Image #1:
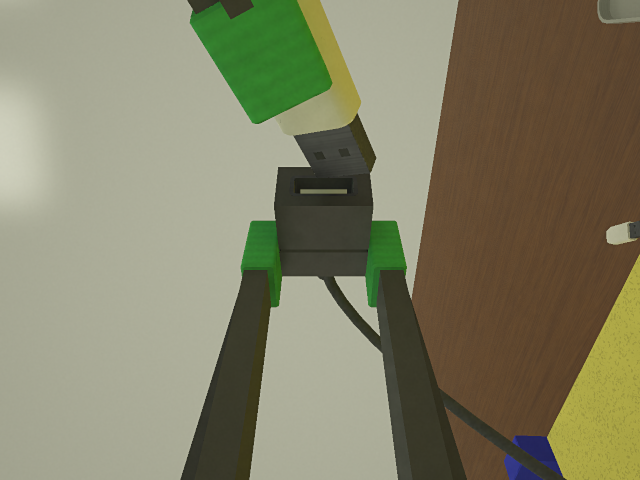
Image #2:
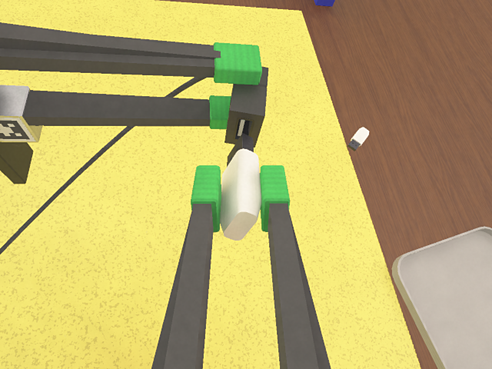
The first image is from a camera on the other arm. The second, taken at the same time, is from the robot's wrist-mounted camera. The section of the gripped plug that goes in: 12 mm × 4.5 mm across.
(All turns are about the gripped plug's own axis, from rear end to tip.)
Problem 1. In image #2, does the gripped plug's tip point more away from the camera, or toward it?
away
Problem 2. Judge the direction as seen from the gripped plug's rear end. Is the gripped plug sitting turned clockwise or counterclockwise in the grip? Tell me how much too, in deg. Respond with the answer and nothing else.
clockwise, 29 degrees
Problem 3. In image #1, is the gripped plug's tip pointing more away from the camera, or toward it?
away
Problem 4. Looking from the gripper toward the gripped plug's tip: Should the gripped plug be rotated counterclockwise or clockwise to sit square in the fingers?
counterclockwise
